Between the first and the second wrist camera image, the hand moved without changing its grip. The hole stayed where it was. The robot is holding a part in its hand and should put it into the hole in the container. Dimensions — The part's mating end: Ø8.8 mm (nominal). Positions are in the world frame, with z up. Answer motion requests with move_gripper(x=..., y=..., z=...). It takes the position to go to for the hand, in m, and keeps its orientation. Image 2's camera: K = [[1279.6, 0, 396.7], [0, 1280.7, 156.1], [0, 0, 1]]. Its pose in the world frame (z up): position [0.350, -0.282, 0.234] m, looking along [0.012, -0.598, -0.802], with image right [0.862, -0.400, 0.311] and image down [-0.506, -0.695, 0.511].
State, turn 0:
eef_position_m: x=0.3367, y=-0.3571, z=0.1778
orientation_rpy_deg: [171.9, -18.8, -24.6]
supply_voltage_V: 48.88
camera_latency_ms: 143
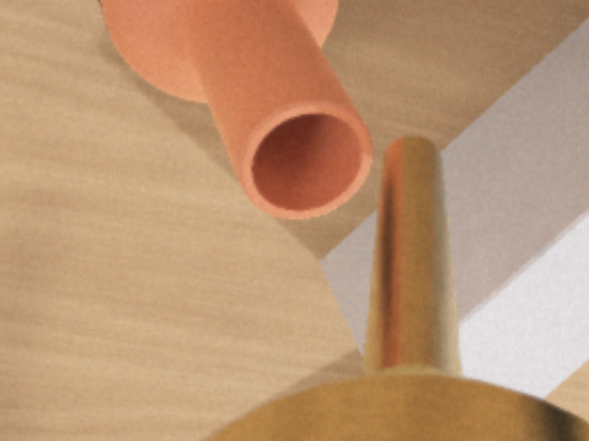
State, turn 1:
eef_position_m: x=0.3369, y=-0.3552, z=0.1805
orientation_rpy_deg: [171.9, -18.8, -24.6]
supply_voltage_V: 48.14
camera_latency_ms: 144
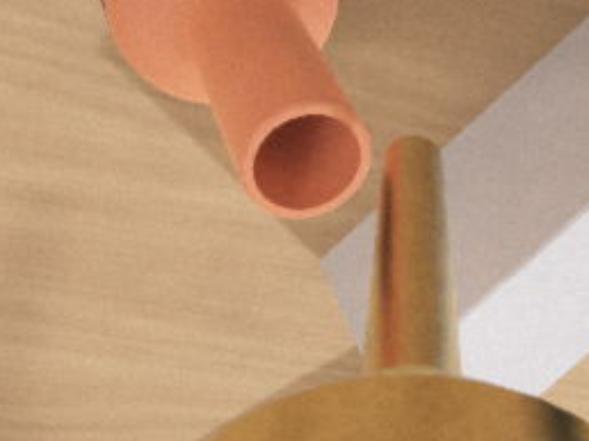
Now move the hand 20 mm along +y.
move_gripper(x=0.3369, y=-0.3352, z=0.1805)
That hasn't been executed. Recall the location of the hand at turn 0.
x=0.3367, y=-0.3571, z=0.1778
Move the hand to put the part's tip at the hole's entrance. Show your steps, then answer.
Now at x=0.3369, y=-0.3552, z=0.1805
Move by x=-0.0105, y=0.0044, z=-0.0044
x: 0.3369 - 0.0105 = 0.3264
y: -0.3552 + 0.0044 = -0.3508
z: 0.1805 - 0.0044 = 0.1761
Final answer: move_gripper(x=0.3264, y=-0.3508, z=0.1761)
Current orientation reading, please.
[171.9, -18.8, -24.6]
